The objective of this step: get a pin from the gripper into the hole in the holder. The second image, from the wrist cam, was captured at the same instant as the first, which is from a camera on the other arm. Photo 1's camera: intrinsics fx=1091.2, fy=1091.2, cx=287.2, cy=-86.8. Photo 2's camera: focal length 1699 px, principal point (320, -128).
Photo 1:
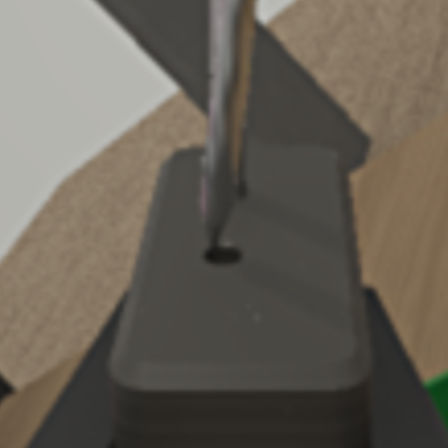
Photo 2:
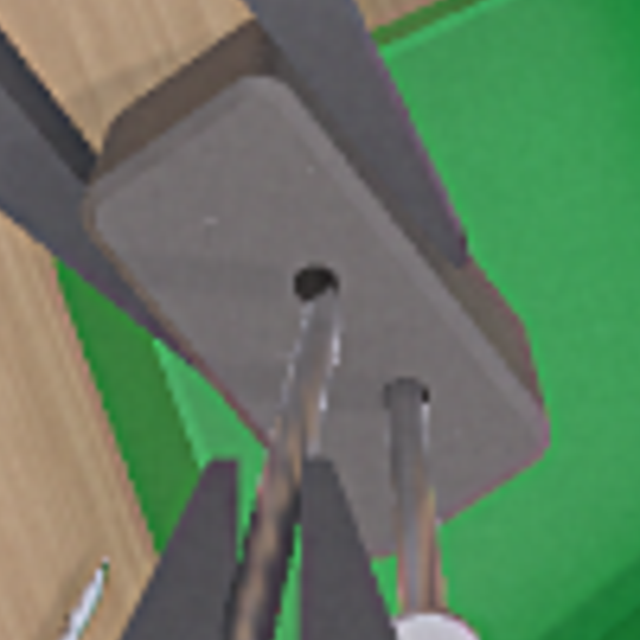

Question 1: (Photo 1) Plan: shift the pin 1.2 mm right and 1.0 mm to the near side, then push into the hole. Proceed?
No. Tilt the pin's tail end 6 deg left and 3 deg to the far side, pivoting on its tip. Then make that move, and slide it straight in.
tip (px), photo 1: (212, 247)
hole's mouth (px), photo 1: (223, 253)
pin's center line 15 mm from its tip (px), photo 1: (225, 126)
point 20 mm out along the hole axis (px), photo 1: (220, 85)
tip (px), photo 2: (331, 288)
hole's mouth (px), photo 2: (315, 287)
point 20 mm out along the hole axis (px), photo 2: (313, 387)
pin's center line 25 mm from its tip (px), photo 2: (297, 426)
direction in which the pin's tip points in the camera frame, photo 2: [0.12, -0.24, 0.96]
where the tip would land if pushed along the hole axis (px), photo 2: (331, 287)
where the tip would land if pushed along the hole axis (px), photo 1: (212, 249)
